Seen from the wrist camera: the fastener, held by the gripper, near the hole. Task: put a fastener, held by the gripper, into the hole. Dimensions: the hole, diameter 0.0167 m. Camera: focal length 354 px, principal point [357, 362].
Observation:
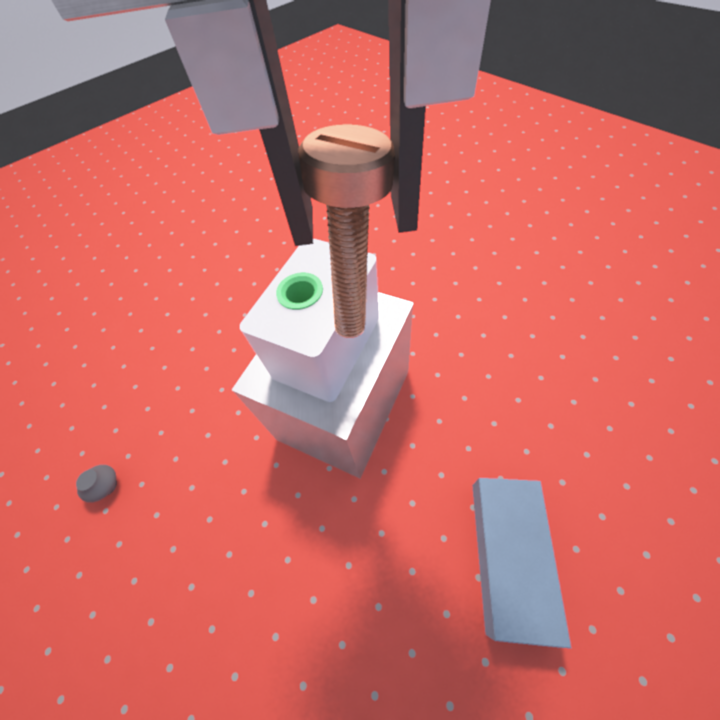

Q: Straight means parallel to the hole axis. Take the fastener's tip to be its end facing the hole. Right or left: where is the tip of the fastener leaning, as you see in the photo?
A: left
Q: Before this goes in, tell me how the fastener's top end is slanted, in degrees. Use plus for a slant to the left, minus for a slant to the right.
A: -6.7°
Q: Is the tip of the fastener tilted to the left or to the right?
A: The tip is tilted to the left.
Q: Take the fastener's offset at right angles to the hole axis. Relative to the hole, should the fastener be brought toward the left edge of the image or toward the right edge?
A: It should be brought toward the left edge.
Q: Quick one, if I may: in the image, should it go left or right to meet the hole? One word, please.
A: left
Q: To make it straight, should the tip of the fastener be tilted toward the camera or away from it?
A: The tip should be tilted 3.2° away from the camera.
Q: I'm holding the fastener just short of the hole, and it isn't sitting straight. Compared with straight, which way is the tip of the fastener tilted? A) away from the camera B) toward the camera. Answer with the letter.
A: B
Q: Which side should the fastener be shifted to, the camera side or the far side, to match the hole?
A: The far side, 35 mm.
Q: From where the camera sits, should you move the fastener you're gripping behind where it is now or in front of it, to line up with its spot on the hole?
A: Behind
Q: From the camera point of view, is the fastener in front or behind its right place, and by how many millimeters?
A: In front, 35 mm
